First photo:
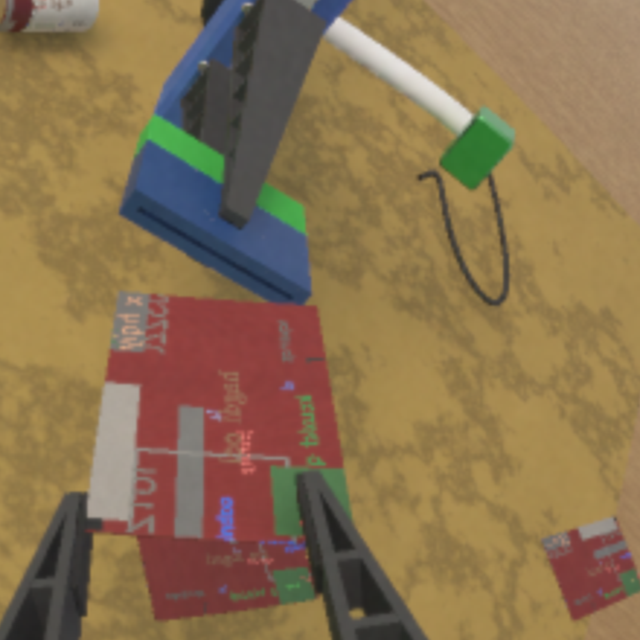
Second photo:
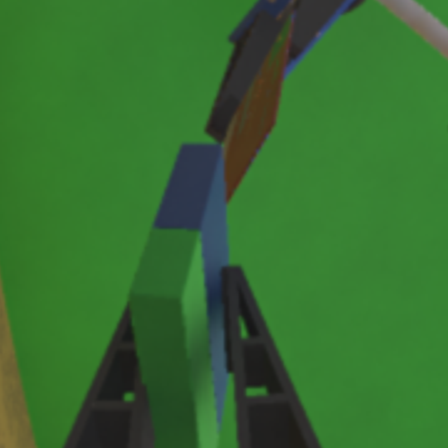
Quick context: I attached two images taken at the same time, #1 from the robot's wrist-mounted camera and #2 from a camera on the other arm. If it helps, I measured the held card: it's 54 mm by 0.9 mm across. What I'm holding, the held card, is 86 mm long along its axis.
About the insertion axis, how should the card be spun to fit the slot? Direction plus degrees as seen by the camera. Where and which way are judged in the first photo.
CW 28°
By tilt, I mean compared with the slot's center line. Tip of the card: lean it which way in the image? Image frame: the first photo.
Right
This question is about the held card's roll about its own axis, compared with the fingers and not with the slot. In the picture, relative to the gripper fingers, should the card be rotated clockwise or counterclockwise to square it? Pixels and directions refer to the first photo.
It should be rotated counterclockwise.
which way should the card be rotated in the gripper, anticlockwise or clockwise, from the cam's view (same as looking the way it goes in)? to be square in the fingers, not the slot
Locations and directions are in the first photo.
anticlockwise
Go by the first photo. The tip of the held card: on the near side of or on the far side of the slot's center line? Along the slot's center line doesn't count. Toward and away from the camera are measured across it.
Near side
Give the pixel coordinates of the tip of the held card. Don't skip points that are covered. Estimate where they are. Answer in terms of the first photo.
(218, 300)
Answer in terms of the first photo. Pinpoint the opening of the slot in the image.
(217, 255)
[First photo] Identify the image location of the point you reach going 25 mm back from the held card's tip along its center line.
(218, 356)
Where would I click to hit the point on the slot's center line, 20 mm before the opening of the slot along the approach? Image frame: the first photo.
(214, 292)
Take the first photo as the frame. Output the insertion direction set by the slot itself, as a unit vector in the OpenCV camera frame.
[-0.03, -0.44, 0.90]
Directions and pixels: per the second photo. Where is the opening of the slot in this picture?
(209, 251)
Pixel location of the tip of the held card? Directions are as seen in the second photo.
(231, 195)
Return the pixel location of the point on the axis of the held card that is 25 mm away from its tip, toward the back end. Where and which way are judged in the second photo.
(241, 150)
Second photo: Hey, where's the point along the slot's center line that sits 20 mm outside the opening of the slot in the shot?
(219, 208)
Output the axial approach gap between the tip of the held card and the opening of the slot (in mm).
27.3
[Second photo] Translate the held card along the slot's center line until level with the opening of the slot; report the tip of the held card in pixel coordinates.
(219, 252)
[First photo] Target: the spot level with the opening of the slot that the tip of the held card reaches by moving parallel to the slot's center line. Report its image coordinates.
(221, 248)
